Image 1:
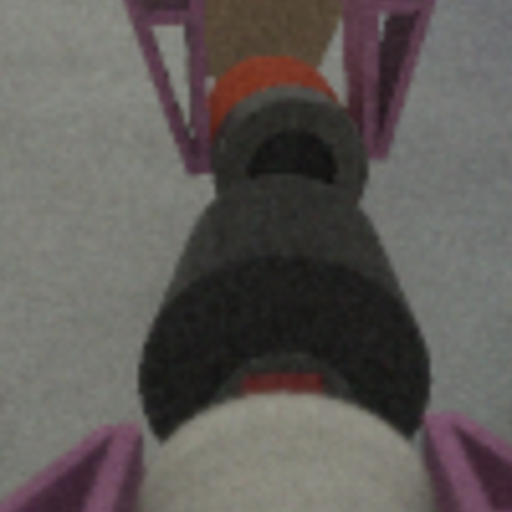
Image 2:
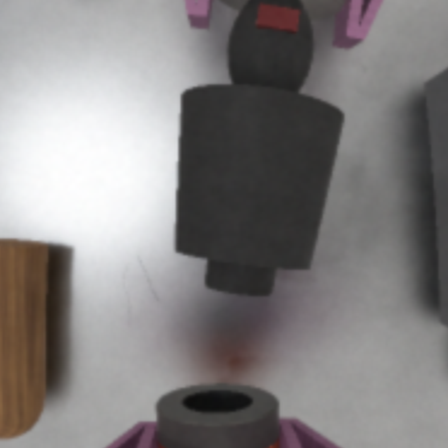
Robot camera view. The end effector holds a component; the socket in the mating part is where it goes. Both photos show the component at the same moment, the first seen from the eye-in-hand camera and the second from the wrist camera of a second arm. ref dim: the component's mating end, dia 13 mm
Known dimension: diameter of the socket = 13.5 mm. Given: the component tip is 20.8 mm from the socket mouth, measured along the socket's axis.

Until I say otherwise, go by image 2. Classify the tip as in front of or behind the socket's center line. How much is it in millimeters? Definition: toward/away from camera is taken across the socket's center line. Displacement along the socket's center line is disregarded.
2.4 mm behind
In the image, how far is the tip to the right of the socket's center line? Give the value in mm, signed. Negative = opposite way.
4.4
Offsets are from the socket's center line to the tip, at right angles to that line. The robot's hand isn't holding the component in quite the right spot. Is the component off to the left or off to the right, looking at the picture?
It's off to the right.
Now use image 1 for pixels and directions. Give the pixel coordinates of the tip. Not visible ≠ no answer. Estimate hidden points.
[283, 248]
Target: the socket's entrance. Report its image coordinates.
[292, 173]
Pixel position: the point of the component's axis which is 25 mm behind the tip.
[284, 342]
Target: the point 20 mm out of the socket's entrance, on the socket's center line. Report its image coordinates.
[315, 227]
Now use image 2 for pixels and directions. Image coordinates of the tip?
[238, 290]
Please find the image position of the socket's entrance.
[217, 401]
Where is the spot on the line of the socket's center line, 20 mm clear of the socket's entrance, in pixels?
[214, 296]
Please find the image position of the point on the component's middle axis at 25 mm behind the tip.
[256, 156]
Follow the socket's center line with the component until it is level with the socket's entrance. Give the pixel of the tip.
[239, 396]
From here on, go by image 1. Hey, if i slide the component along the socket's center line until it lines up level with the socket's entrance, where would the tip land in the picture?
[263, 189]
